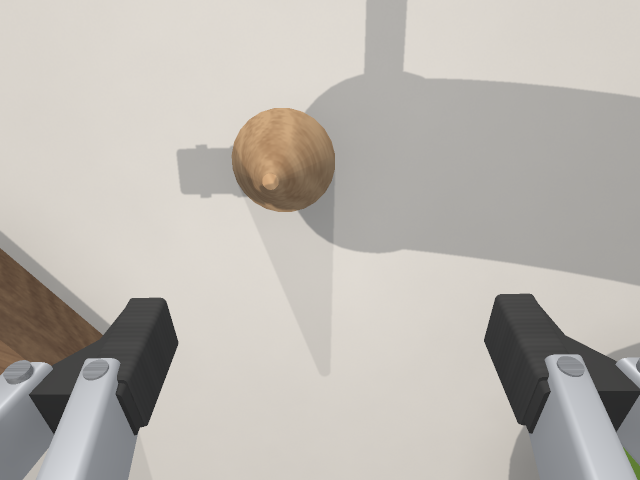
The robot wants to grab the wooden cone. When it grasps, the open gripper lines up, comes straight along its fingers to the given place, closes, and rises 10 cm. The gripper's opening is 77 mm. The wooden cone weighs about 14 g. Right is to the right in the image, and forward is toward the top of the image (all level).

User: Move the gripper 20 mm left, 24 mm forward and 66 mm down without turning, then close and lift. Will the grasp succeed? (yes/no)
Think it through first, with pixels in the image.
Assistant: Open fingertips: [172, 176] and [378, 172]
Their height above the table: 19 mm
Way in: clear.
The fingers overlap it by 23 mm from their tips.
Width at the pads: 25 mm
Once gripped, the pads press on it about 25° from head-on.
Weight: about 14 g
Center of mass: [280, 166]
The pads can hold that.
Answer: yes

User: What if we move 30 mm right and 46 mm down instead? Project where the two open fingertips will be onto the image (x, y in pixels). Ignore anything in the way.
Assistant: [303, 256] and [527, 253]

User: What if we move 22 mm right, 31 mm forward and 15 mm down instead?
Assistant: [264, 185] and [570, 180]

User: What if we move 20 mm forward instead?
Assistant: [163, 242] and [500, 238]

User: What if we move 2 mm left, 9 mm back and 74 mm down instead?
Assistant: [231, 250] and [416, 248]

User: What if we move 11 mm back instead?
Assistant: [178, 359] and [483, 357]

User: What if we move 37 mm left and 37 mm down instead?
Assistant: [100, 264] and [333, 261]

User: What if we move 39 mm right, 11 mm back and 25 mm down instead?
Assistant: [329, 313] and [581, 310]

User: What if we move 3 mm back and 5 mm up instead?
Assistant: [168, 342] and [494, 339]
